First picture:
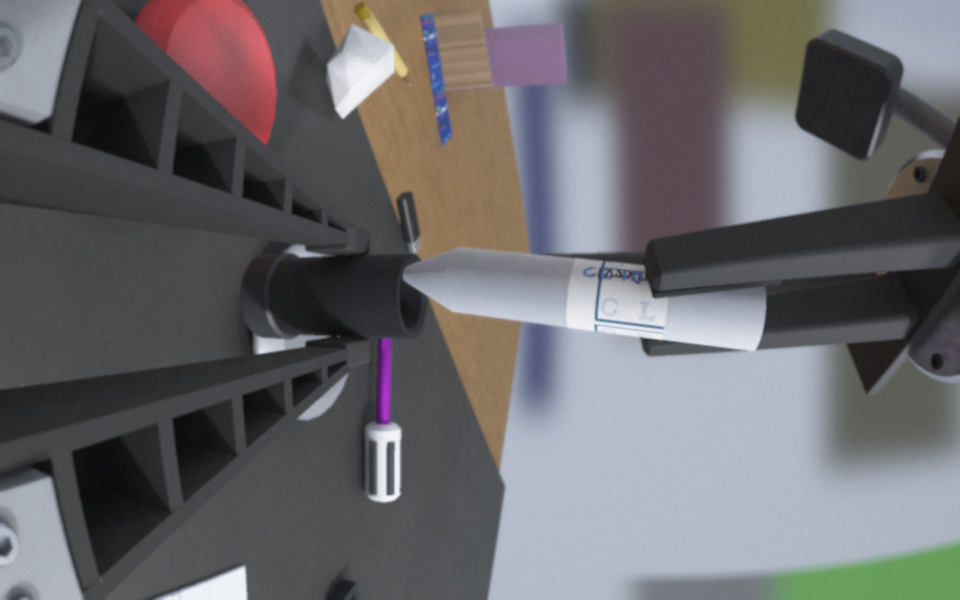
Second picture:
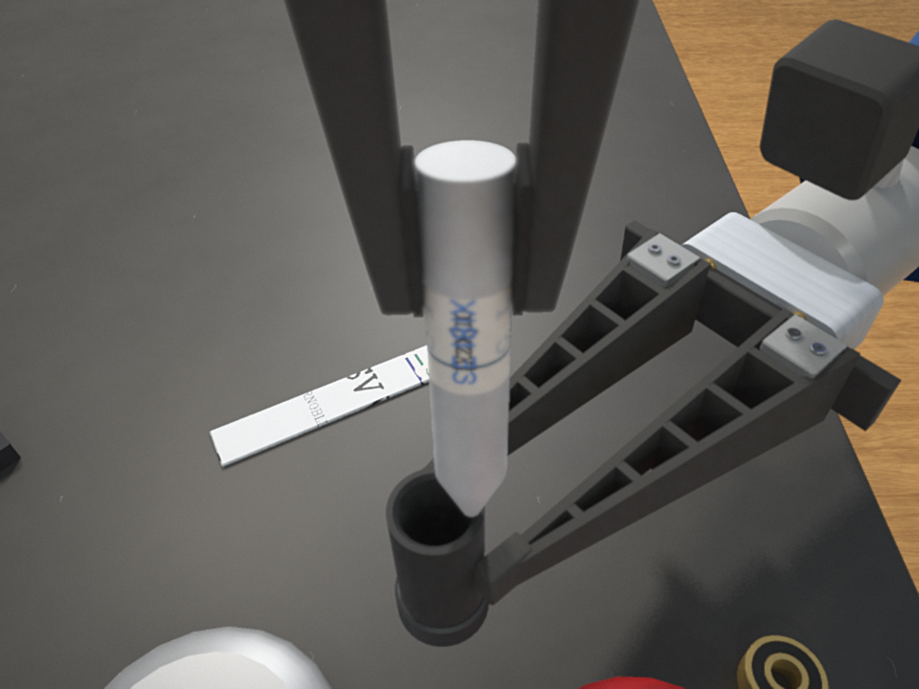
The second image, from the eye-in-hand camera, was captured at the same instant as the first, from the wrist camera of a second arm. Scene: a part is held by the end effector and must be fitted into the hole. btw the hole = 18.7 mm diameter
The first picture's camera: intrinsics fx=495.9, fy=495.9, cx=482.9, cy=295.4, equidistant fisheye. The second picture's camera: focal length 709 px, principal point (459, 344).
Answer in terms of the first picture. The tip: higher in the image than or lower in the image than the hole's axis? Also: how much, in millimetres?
6 mm higher

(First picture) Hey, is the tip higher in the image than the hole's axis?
Yes

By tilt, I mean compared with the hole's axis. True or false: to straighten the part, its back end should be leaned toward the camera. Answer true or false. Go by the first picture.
false

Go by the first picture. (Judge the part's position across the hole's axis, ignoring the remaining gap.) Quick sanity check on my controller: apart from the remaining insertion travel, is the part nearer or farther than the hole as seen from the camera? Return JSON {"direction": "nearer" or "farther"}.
{"direction": "nearer"}

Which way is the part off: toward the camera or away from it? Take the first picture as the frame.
Toward the camera, 6 mm.

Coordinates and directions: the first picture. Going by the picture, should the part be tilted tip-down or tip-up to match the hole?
tip-down

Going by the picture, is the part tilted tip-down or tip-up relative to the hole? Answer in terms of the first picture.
tip-up
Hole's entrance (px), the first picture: (413, 296)
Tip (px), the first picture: (406, 273)
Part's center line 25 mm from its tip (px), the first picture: (495, 283)
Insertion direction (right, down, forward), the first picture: [-0.97, 0.00, 0.23]
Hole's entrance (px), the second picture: (435, 509)
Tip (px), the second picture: (471, 509)
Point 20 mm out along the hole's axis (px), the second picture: (431, 462)
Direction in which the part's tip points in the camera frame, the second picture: [0.02, 0.79, 0.61]
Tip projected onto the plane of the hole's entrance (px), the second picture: (471, 510)
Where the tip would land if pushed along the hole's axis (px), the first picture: (405, 273)

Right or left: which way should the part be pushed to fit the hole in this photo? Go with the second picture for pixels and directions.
It should be pushed to the left.

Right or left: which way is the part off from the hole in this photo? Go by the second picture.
It's off to the right.

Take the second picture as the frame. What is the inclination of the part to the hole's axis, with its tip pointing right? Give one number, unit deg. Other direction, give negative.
0
